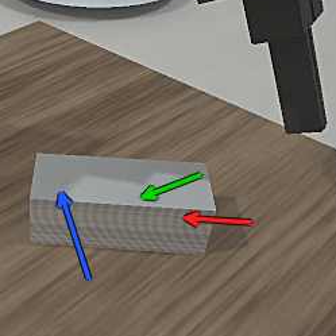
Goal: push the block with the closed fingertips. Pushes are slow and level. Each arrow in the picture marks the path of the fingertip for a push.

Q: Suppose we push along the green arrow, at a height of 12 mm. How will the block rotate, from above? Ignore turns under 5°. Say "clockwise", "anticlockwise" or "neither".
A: clockwise
